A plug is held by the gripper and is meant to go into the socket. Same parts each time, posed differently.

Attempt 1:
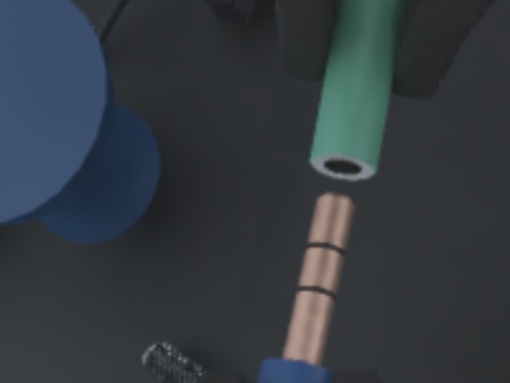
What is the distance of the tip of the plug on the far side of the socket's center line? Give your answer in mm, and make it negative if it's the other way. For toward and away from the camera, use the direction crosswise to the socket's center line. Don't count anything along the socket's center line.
0
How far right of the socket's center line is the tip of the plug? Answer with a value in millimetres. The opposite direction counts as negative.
0
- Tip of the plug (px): (336, 198)
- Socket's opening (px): (342, 167)

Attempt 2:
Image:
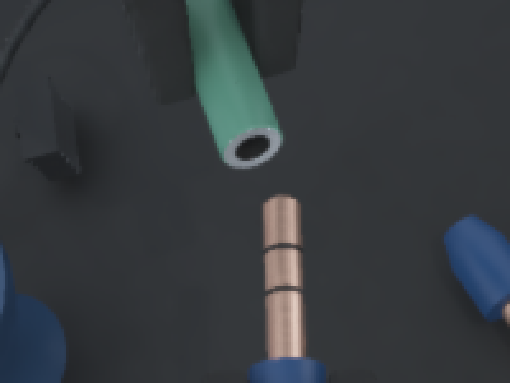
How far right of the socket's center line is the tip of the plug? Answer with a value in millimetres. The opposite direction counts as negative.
1
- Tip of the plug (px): (281, 201)
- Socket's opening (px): (252, 148)

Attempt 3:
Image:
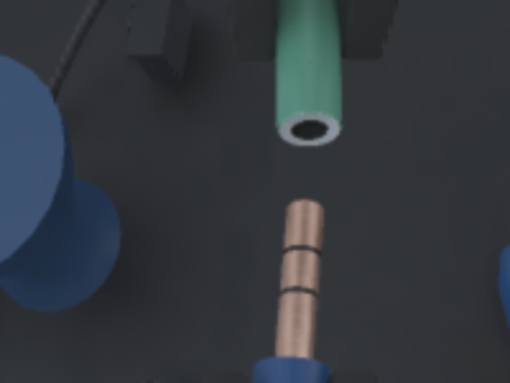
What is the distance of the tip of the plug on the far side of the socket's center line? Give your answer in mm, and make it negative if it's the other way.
1
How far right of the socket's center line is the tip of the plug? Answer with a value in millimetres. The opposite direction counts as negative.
-1
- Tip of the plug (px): (306, 205)
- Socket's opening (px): (309, 129)

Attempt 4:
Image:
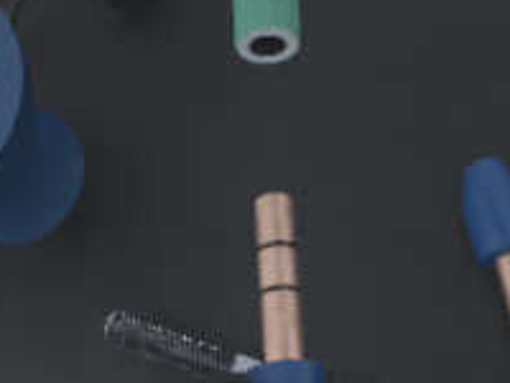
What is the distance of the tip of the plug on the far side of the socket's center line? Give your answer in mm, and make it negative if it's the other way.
2
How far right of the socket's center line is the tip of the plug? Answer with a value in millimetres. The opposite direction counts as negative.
0
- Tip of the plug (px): (273, 196)
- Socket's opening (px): (267, 46)

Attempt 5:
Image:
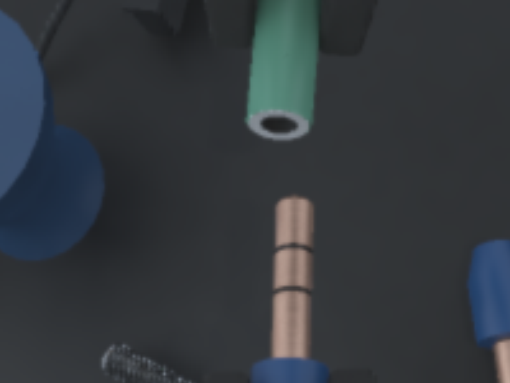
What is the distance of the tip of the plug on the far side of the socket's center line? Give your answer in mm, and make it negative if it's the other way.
1
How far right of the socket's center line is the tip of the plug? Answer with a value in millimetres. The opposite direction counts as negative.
4
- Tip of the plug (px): (294, 201)
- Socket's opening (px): (278, 124)

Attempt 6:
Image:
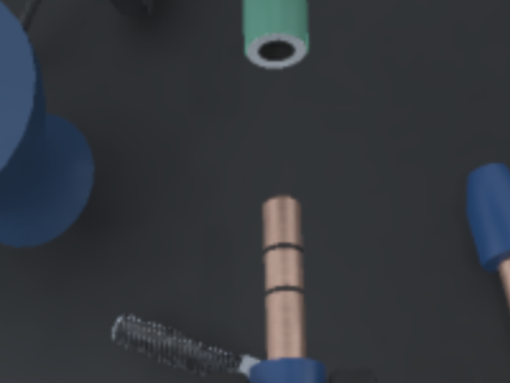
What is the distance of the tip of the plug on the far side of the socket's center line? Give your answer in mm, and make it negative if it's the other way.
0
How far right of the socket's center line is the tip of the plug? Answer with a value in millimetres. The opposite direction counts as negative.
0
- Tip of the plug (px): (281, 201)
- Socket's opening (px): (276, 50)

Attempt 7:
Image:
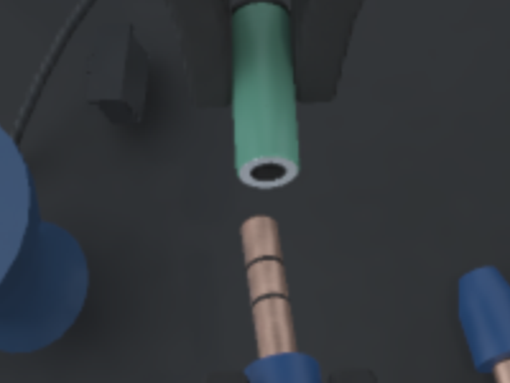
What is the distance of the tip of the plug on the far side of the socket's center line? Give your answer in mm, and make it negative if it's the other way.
0
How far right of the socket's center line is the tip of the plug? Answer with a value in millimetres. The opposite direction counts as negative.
-2
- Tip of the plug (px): (258, 223)
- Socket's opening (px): (268, 172)

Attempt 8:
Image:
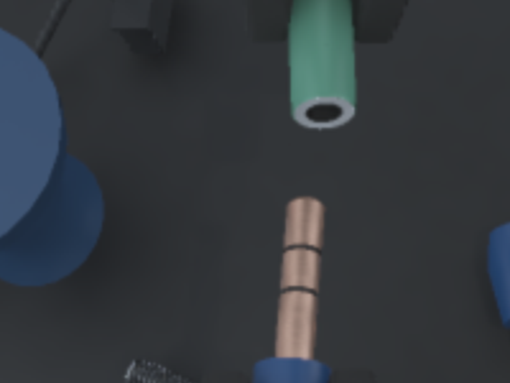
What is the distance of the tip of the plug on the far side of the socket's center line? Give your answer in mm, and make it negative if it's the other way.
-1
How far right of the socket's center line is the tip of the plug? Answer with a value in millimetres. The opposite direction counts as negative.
-4
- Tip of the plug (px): (306, 202)
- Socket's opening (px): (324, 112)
